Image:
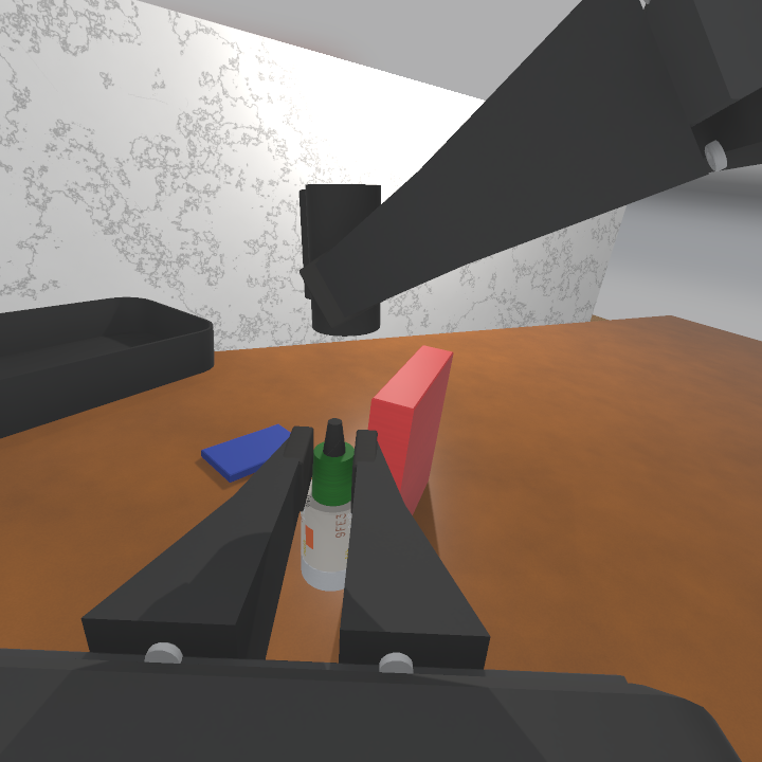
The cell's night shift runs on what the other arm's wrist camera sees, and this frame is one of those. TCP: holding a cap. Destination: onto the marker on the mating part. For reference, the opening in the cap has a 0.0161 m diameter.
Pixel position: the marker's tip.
(334, 421)

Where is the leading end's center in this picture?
(346, 327)

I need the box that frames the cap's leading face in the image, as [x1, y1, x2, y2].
[312, 319, 379, 336]

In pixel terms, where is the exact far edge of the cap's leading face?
(346, 319)

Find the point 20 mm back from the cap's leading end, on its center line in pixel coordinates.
(344, 258)

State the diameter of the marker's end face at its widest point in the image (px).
14

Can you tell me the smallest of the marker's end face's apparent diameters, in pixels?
7

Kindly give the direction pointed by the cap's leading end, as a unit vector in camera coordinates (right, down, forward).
[-0.01, 0.93, 0.37]

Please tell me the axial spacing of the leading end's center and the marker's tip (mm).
30

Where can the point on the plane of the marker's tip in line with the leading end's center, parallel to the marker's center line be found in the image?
(343, 417)

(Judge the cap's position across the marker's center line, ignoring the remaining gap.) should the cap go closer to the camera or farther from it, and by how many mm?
closer to the camera, 3 mm

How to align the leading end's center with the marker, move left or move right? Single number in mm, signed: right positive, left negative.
-3

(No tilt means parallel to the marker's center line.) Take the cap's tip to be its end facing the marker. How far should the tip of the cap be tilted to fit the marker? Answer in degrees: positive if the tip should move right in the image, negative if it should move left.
-2.8°

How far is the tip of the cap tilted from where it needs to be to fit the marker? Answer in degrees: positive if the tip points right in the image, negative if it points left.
+2.8°

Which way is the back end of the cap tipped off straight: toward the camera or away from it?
The back end is tipped away from the camera.

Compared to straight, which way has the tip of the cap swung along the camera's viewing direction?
Toward the camera
